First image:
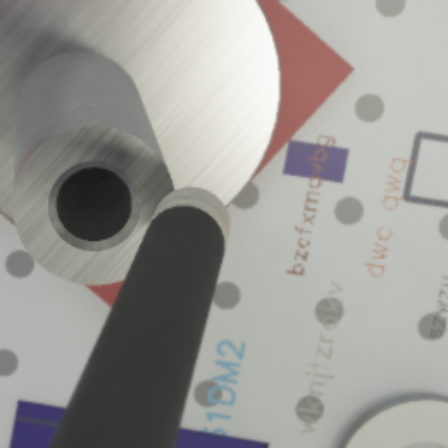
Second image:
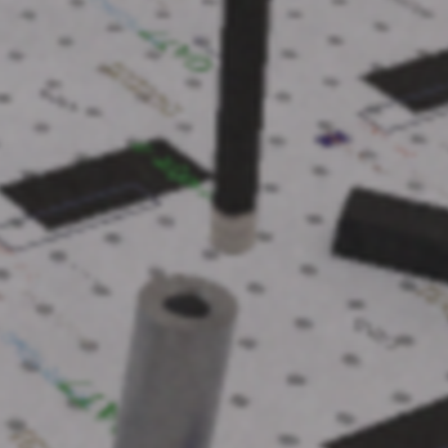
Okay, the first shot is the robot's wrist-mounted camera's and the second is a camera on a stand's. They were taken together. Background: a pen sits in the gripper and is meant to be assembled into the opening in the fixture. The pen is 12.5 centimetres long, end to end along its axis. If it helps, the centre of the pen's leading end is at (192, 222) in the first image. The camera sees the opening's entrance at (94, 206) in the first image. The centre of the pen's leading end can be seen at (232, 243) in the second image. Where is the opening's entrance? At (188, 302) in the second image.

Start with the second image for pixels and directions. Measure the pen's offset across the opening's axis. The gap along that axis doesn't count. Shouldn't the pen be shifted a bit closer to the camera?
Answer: Yes
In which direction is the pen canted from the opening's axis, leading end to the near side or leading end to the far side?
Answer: far side
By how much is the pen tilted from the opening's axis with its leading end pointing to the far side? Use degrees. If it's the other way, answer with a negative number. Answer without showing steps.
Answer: 8
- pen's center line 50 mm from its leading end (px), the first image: (155, 327)
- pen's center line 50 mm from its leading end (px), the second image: (242, 69)
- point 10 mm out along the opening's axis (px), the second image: (194, 266)
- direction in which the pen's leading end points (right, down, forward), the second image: [0.08, 0.69, 0.72]
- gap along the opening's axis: 11.1 mm
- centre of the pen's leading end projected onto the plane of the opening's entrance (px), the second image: (224, 283)
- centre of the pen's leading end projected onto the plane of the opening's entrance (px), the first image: (185, 204)
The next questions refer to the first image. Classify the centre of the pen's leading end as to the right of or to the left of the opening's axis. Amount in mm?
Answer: right, 13.3 mm
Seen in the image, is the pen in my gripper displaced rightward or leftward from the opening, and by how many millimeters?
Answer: Rightward, 13.3 mm
